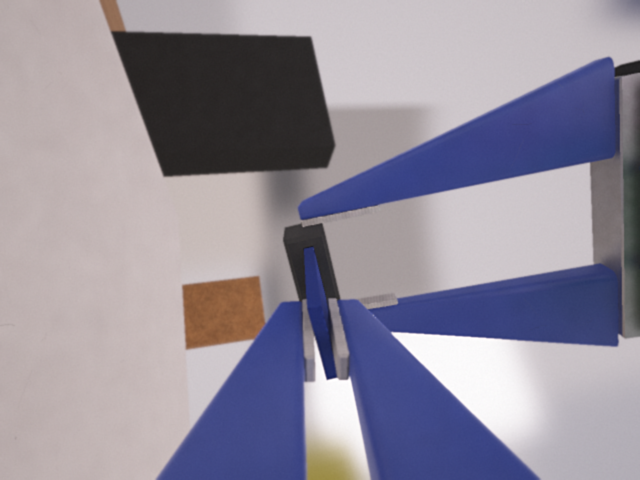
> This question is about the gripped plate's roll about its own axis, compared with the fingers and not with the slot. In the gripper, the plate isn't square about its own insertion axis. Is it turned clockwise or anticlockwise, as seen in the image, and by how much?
anticlockwise, 12°
